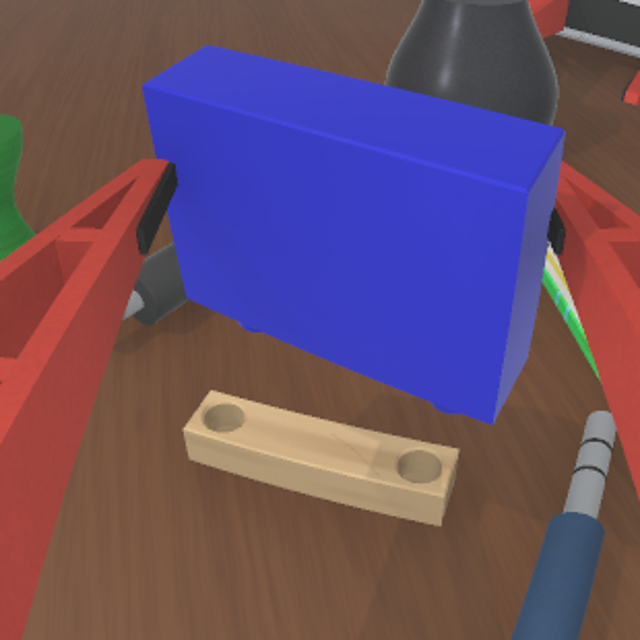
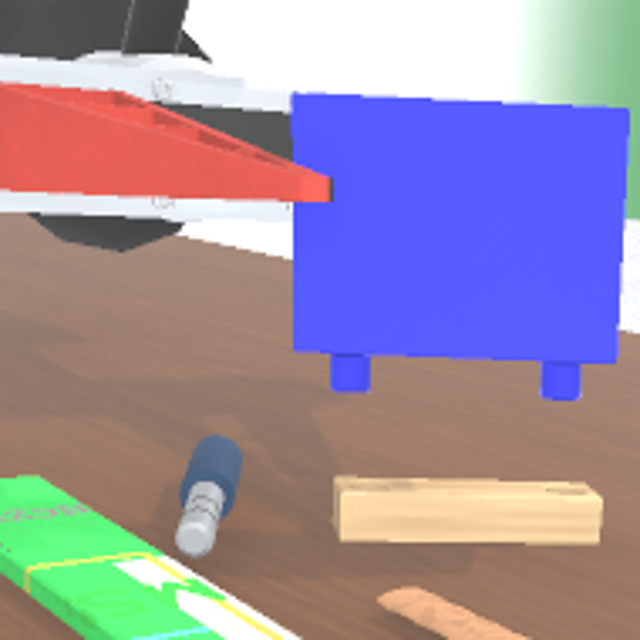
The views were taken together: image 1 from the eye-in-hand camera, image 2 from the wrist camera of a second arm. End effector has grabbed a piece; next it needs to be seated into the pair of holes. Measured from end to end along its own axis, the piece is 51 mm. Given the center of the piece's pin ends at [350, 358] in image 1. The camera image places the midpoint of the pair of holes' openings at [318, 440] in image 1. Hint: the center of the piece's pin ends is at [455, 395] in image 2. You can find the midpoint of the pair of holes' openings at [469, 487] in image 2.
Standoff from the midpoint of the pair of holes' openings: 18.7 mm
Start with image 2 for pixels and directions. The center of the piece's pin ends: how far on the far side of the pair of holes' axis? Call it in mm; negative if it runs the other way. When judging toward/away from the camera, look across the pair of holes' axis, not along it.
-5.4
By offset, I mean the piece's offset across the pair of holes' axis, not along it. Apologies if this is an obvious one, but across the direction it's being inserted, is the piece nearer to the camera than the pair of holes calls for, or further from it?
nearer
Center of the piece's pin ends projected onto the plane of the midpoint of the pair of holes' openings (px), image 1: [350, 430]
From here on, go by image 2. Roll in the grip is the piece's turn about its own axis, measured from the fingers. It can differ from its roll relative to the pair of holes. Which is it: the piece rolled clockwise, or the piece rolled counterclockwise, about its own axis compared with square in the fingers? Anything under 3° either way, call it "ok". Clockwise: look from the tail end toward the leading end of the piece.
Clockwise
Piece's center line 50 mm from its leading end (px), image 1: [338, 107]
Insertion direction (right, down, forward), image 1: [0.00, 0.91, 0.42]
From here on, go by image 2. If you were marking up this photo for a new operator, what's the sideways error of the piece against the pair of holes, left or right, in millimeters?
Left, 3.8 mm
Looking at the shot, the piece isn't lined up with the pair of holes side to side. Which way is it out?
Left
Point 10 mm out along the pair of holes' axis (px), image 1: [316, 404]
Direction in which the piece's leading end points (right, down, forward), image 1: [0.03, 0.85, 0.53]
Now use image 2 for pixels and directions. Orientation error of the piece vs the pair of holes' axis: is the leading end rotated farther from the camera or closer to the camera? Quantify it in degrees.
Closer, 7°
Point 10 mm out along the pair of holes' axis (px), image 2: [472, 436]
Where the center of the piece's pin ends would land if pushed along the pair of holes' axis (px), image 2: [449, 492]
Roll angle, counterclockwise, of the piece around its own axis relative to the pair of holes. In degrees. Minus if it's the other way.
-12
